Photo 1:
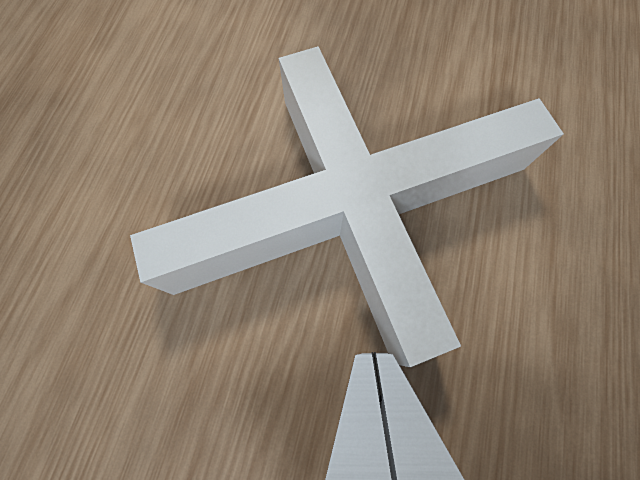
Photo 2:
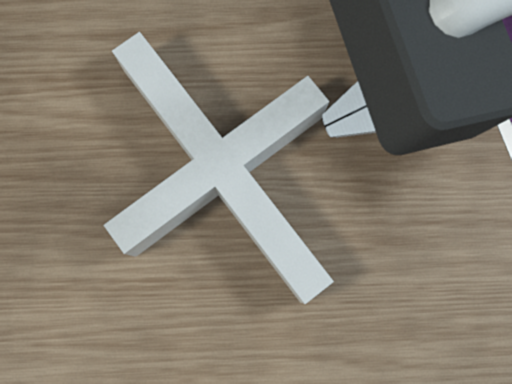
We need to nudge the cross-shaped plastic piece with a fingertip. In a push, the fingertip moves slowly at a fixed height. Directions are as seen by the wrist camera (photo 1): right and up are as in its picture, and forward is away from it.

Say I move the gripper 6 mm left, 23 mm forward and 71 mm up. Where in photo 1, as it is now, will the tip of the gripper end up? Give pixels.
(349, 169)

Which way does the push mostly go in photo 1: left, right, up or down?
up

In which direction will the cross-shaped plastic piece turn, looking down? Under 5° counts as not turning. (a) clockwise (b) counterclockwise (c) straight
c

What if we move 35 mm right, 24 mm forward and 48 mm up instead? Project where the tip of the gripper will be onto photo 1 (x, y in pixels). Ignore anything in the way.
(447, 225)

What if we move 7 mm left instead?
(352, 359)
